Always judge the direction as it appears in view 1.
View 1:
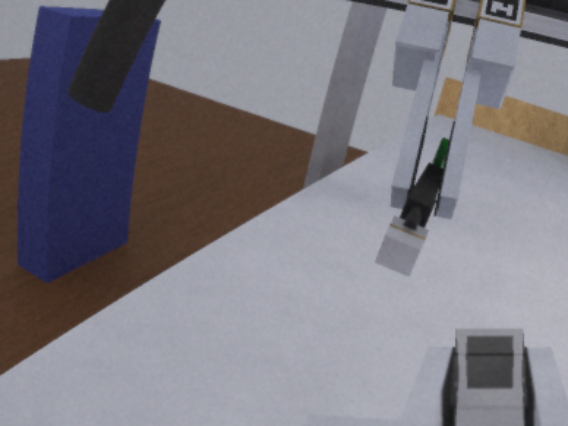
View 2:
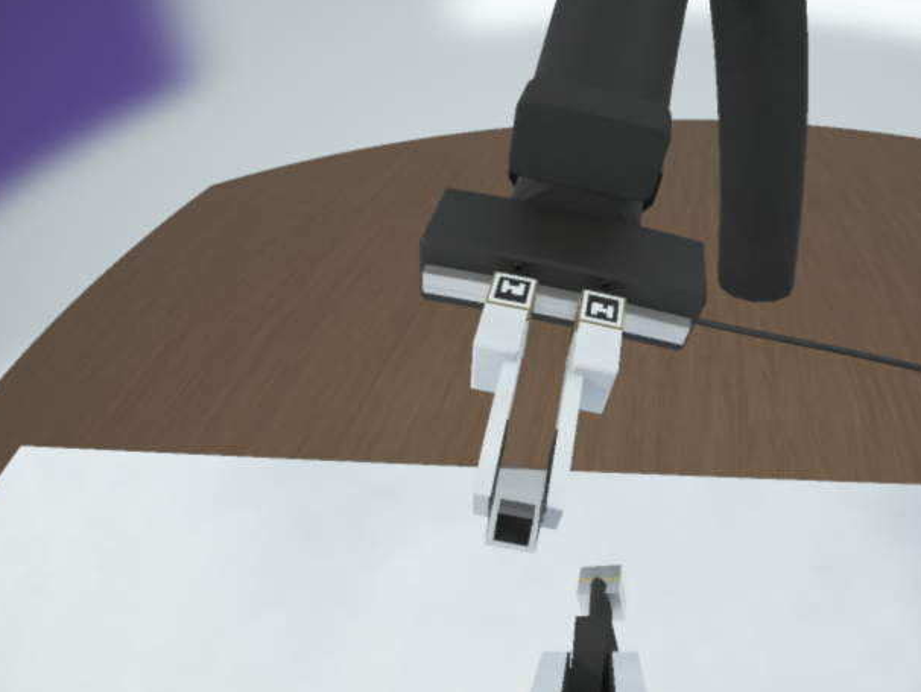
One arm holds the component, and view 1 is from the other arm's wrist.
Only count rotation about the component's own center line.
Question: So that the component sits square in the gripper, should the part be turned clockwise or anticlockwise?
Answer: Anticlockwise
